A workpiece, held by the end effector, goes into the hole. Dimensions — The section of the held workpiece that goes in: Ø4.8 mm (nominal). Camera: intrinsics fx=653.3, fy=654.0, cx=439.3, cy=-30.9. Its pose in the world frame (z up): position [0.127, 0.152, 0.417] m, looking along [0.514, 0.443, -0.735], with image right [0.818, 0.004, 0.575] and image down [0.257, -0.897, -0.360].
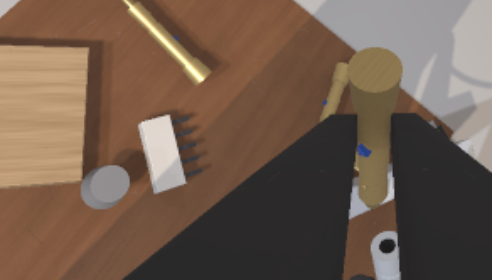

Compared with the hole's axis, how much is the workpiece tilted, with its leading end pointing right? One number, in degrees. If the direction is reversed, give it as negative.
-5
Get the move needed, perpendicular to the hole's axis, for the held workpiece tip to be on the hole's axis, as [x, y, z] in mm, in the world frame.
[0.6, -8.1, 6.5]
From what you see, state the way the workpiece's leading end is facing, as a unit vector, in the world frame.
[0.48, -0.31, -0.82]
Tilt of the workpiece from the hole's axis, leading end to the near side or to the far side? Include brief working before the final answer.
If it were straight, the workpiece would be seen about 38° from end-on
It's seen about 25° from end-on
Its tail end leans 38 - 25 = 13° to the near side, so its leading end points to the far side
Answer: Far side
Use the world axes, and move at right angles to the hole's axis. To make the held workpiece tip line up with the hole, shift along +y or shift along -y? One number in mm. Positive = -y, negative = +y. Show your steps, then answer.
Move right ≈ 1.9 mm, along [0.83, 0.23, 0.51]
Move to the far side ≈ -10.2 mm, along [0.10, 0.84, -0.54]
y: 1.9 × 0.23 + -10.2 × 0.84 = -8.1 mm
Answer: +8.1
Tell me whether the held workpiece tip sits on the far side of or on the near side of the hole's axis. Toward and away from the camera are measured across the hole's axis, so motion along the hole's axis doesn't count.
Far side
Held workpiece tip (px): (372, 201)
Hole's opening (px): (387, 245)
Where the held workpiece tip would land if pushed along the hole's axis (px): (376, 218)
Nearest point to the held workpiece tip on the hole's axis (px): (384, 228)
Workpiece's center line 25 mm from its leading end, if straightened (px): (362, 146)
